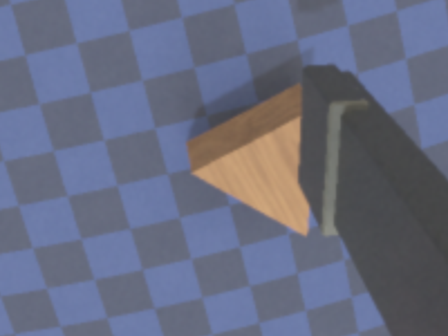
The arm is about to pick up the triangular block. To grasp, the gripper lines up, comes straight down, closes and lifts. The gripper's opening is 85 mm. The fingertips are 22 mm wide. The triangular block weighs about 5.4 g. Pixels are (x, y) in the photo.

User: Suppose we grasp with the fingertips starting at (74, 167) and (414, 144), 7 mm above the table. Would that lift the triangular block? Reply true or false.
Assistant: true
